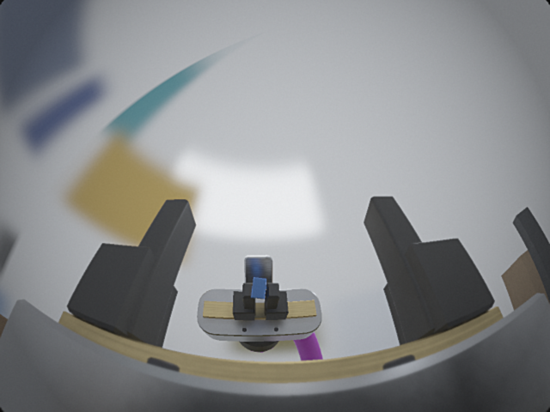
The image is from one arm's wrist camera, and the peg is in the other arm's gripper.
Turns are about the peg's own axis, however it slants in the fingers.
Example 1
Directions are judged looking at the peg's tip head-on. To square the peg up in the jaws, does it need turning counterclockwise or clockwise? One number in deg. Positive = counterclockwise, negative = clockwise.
8
